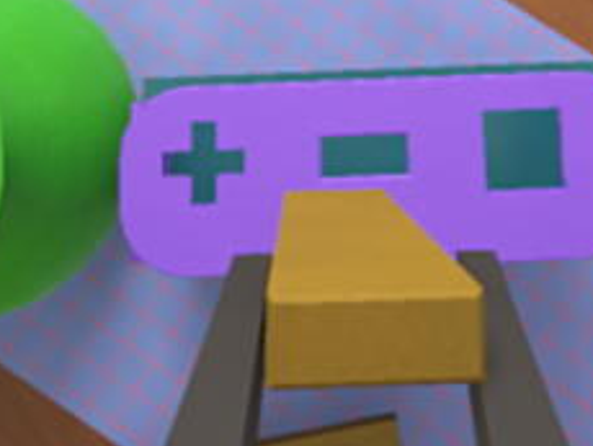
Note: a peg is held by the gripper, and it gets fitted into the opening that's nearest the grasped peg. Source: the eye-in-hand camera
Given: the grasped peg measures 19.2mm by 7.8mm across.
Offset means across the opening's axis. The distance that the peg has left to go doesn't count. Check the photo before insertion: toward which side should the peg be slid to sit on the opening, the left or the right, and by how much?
The right, 7 mm

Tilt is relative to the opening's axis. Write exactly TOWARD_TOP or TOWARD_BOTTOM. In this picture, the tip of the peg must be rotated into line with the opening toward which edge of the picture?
TOWARD_TOP

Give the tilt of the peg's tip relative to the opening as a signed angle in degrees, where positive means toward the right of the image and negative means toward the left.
-3°

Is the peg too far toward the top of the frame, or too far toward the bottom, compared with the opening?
Too far toward the bottom
